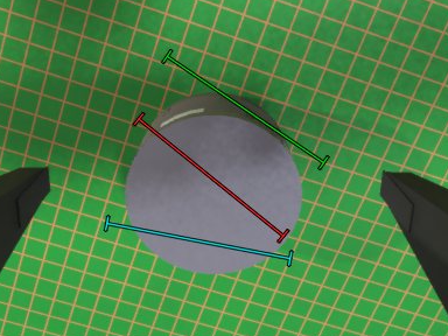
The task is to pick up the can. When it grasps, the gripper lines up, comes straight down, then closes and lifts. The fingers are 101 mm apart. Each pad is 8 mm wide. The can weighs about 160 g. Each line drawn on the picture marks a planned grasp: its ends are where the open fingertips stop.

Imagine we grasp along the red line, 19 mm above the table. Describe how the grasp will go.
It's held firmly, and lifts cleanly.
